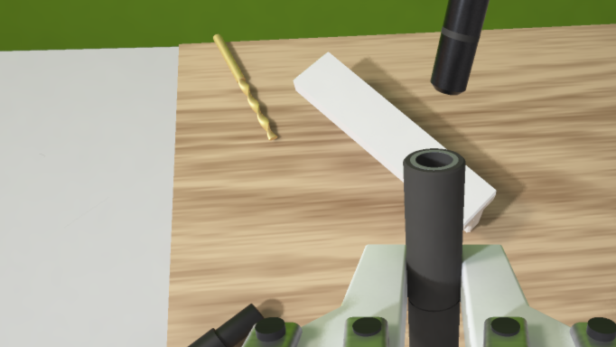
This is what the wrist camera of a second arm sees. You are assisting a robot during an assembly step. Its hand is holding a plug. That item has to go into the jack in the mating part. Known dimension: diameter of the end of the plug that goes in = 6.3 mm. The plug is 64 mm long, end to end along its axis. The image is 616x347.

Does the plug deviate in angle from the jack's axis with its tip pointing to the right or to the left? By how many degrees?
left, 13°

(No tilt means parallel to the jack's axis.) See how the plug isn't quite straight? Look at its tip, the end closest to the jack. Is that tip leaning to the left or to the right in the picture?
Left

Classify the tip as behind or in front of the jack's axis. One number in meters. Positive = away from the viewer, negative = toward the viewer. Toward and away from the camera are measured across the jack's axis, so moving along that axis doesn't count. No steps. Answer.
0.0019

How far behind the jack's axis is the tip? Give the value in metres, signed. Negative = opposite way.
0.0019

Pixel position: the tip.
(446, 90)

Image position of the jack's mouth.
(434, 159)

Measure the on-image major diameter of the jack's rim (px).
38 px

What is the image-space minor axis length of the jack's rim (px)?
15 px

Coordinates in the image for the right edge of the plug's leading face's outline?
(459, 93)

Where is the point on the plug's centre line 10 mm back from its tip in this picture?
(461, 30)

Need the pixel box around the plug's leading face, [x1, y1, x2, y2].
[434, 86, 459, 95]

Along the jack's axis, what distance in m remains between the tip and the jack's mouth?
0.0120 m

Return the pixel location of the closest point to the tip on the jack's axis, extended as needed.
(434, 94)

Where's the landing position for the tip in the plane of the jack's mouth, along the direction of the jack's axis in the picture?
(445, 155)
